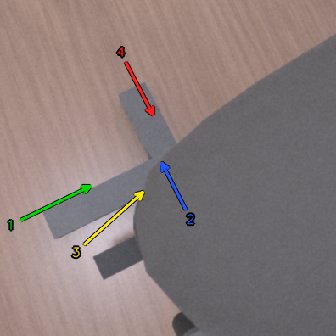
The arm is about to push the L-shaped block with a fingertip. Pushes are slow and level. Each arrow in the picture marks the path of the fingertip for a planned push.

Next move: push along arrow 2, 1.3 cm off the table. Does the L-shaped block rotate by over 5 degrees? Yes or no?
Yes
